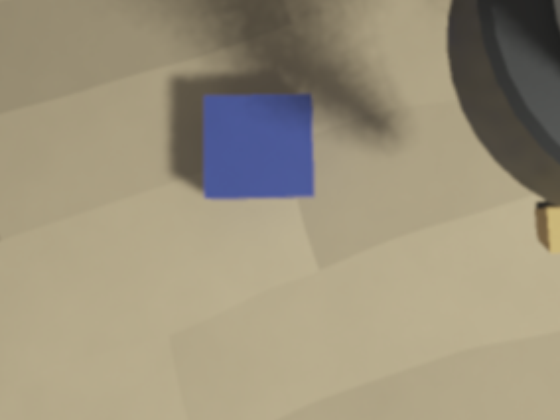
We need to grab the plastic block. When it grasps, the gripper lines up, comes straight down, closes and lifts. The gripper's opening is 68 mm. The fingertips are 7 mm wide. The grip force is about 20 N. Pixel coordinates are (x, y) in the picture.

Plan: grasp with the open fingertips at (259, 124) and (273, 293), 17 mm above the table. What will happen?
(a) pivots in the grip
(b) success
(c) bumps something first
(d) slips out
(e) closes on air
c
